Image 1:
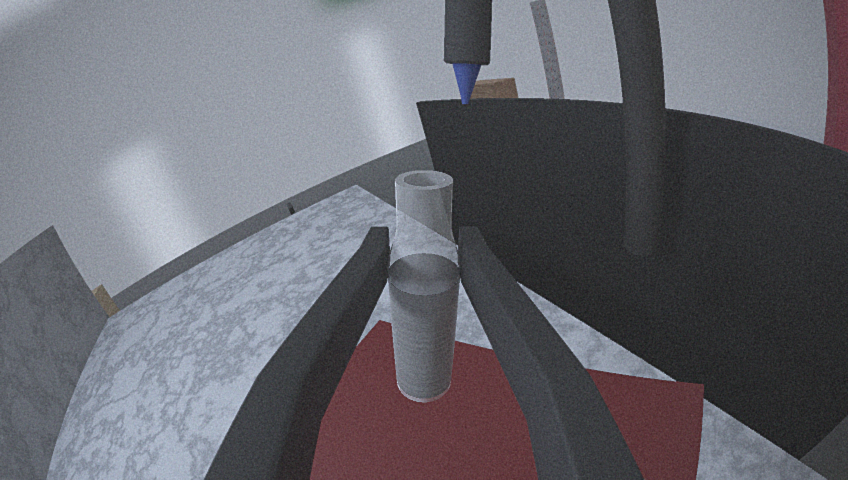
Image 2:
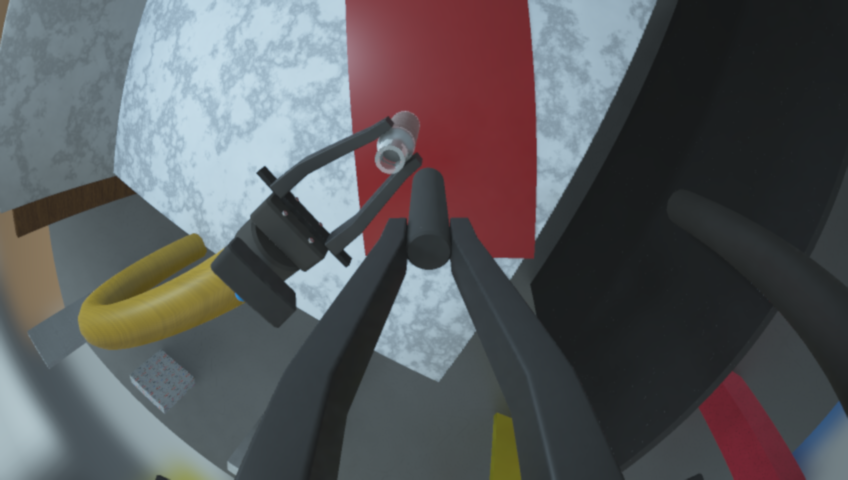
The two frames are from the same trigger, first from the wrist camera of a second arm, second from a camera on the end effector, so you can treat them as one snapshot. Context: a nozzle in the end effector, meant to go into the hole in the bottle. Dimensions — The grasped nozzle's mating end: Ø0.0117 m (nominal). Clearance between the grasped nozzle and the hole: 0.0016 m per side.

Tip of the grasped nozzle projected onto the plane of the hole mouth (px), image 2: (429, 160)
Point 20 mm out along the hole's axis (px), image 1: (423, 124)
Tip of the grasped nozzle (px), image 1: (465, 103)
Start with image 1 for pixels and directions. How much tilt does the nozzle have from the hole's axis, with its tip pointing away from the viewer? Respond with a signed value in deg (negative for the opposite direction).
-1
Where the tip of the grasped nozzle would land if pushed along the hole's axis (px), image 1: (463, 162)
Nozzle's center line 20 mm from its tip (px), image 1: (467, 55)
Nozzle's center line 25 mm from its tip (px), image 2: (428, 187)
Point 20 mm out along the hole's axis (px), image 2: (385, 169)
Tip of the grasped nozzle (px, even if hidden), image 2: (428, 172)
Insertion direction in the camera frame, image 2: [0.04, -0.52, 0.85]
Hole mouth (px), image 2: (389, 159)
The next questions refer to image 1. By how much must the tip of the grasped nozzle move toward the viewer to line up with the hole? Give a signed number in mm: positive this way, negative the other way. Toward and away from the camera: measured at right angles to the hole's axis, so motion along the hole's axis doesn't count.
23.0
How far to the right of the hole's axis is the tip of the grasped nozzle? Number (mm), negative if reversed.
15.1
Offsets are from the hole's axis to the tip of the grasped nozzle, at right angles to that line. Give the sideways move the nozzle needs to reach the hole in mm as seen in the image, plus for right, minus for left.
-15.1 mm
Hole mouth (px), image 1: (423, 179)
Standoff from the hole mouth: 25.1 mm
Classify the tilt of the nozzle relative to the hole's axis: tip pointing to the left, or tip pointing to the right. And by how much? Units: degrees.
1° left
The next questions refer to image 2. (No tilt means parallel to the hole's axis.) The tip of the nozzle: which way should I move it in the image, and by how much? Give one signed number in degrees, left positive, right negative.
-2°
